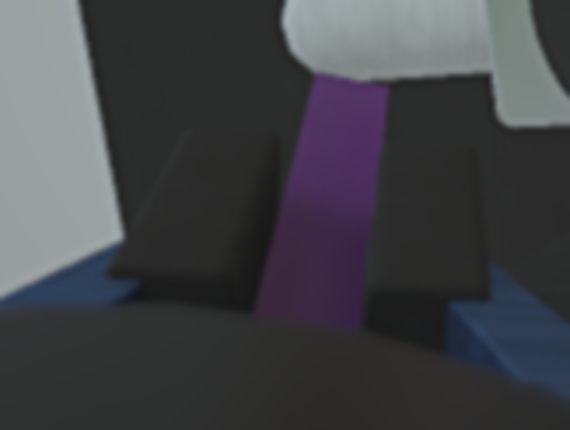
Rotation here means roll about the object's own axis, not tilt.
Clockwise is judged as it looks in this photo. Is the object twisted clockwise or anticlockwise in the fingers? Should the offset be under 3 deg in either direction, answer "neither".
clockwise

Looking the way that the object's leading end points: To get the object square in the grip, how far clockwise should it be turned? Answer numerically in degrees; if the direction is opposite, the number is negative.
-10
